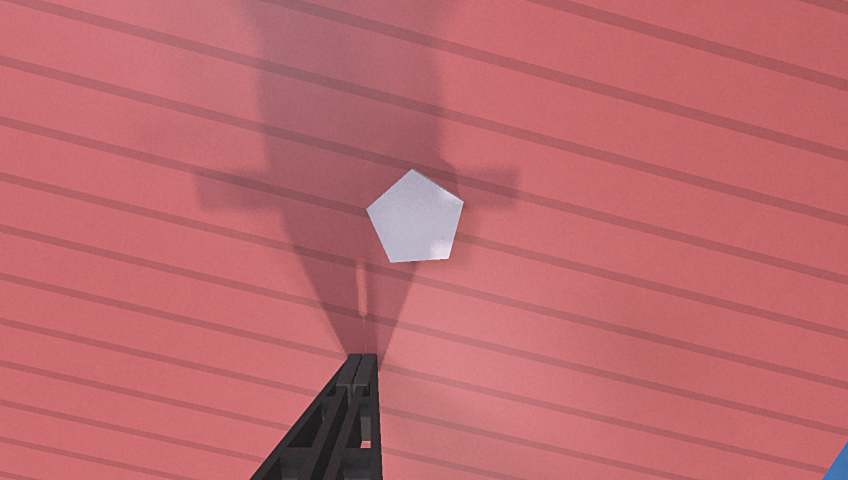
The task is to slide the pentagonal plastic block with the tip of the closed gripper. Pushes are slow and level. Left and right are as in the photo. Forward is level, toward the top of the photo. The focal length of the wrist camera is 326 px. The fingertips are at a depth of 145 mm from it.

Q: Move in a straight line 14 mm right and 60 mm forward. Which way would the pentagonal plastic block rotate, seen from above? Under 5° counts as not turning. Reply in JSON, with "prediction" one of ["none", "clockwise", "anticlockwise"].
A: {"prediction": "clockwise"}

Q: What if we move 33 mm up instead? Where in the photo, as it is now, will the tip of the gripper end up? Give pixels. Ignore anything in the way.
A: (344, 429)

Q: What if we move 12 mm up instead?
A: (358, 387)

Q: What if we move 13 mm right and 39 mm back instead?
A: (394, 443)
